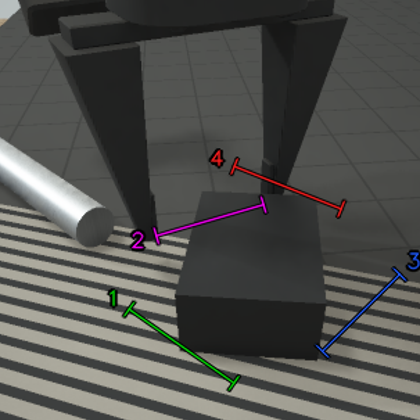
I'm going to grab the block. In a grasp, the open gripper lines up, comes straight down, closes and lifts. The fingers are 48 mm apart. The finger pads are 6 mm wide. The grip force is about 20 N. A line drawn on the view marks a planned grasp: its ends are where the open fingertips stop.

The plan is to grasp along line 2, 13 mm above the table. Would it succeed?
No.
